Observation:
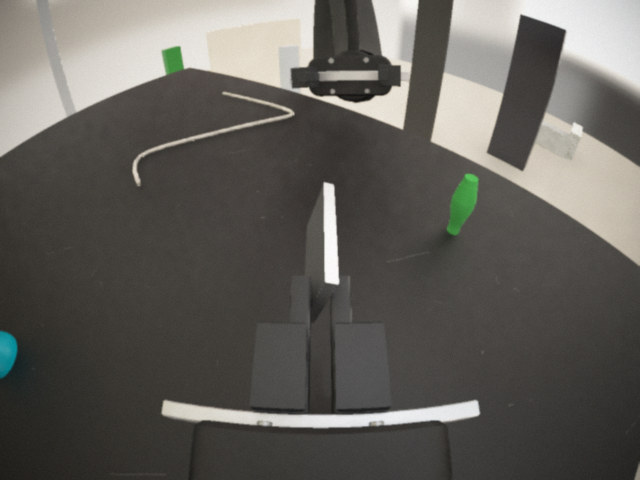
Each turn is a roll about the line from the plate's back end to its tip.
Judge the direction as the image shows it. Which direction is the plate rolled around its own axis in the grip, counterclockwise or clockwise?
Clockwise
